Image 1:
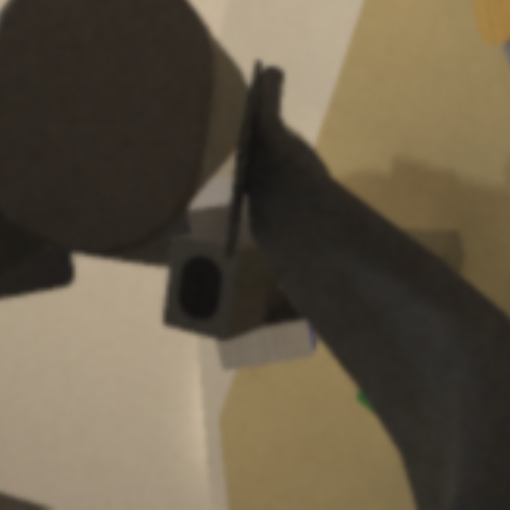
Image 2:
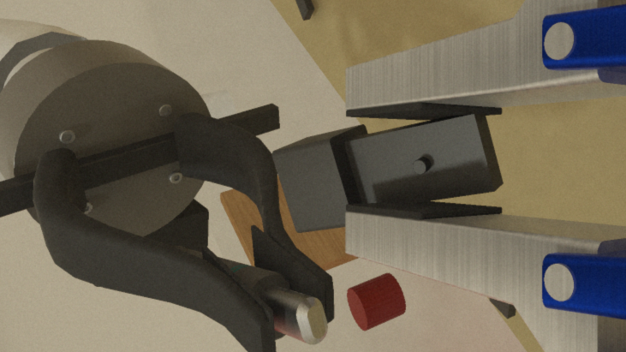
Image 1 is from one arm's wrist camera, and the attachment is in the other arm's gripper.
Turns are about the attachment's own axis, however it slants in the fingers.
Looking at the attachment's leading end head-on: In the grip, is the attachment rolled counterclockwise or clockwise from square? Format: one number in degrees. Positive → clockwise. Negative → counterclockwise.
16
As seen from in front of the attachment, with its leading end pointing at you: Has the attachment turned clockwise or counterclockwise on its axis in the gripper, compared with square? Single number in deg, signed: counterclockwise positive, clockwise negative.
-16
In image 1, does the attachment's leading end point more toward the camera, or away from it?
toward
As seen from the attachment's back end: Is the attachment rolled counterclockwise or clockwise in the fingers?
counterclockwise
